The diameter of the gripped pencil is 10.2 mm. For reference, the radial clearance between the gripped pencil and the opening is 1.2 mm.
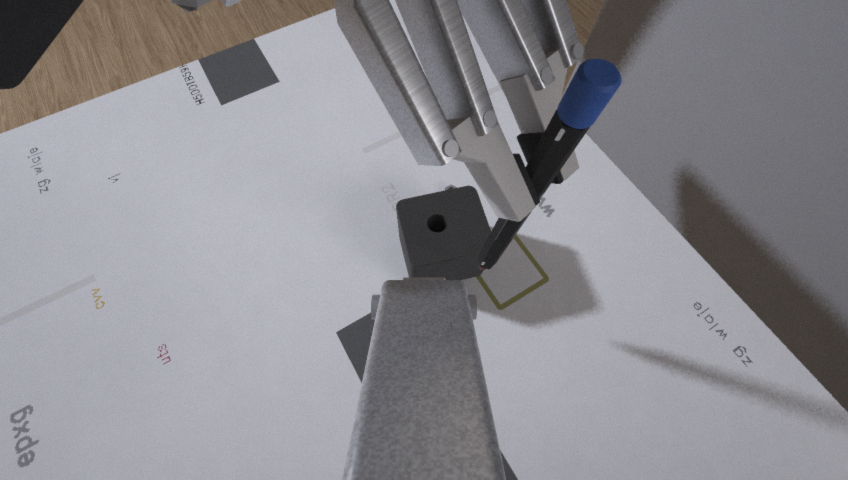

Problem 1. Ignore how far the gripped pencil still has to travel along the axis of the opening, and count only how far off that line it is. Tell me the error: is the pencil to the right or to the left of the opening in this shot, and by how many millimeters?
To the right, 31 millimeters

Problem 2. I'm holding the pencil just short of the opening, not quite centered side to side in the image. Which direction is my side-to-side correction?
Leftward.

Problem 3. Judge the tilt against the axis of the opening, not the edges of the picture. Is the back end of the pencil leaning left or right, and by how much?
Right, 3°

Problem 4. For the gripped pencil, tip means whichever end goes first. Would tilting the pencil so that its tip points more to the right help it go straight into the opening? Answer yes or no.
yes

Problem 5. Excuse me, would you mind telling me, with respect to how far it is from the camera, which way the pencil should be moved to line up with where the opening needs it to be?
Farther from the camera

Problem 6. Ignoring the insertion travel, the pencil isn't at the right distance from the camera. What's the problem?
It's too close to the camera.

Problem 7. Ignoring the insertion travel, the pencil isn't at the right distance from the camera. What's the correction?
Move it farther from the camera.
